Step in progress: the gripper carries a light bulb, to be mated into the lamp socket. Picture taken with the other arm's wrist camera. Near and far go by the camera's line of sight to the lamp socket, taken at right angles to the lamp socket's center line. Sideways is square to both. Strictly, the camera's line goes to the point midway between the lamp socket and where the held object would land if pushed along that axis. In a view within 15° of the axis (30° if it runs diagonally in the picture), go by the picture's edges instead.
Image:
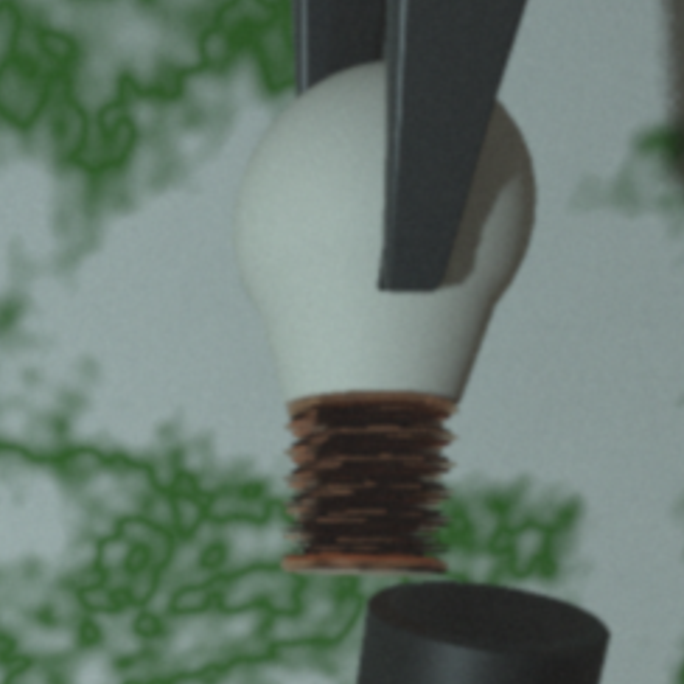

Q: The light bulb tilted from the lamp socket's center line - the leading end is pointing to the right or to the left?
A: right
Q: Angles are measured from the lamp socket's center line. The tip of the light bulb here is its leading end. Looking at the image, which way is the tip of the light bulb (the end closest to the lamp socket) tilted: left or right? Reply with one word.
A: right
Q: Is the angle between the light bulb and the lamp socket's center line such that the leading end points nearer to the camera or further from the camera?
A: nearer
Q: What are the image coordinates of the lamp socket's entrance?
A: (486, 612)
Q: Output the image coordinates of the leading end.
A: (363, 572)
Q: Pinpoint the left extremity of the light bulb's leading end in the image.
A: (285, 571)
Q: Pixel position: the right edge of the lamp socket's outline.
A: (586, 624)
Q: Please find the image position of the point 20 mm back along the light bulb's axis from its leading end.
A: (372, 374)
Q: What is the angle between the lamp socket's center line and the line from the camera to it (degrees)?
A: 73.7
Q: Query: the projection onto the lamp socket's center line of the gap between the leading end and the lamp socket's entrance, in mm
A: 3.0
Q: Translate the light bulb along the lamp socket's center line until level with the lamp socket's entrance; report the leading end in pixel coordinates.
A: (359, 600)
